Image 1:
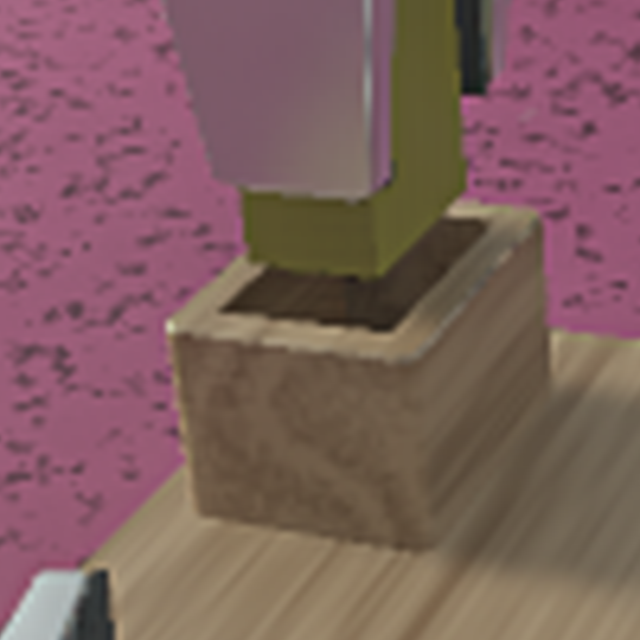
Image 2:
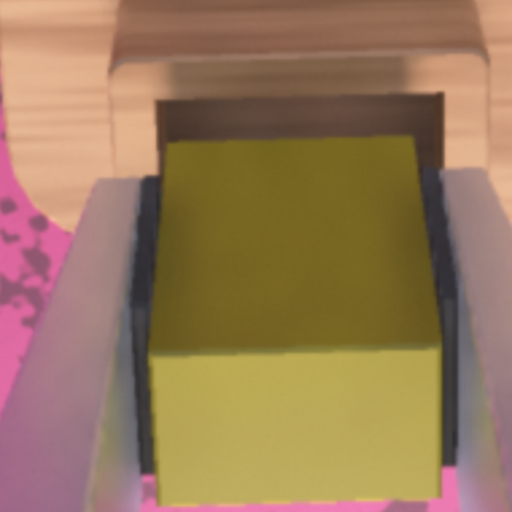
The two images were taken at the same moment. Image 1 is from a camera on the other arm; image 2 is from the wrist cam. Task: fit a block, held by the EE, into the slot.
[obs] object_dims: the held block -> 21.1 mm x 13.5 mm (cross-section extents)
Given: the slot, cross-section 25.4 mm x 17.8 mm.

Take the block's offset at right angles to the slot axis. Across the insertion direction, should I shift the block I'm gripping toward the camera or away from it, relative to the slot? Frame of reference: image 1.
I should shift it toward the camera.

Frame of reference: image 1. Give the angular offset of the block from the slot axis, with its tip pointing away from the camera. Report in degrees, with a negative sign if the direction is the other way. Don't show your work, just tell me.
0
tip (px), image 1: (361, 228)
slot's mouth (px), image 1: (360, 264)
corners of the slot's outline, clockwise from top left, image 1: (216, 311), (333, 203), (495, 220), (390, 334)
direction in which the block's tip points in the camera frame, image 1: [0.07, 0.90, 0.42]
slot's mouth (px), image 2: (302, 186)
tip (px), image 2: (291, 206)
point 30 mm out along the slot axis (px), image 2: (309, 384)
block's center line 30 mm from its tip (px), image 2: (297, 412)
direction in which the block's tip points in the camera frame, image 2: [-0.02, -0.36, 0.93]
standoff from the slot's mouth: 3.4 mm
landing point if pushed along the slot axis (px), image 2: (291, 186)
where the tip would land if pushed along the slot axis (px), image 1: (364, 260)

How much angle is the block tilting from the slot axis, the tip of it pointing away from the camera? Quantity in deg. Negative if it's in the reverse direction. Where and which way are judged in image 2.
0
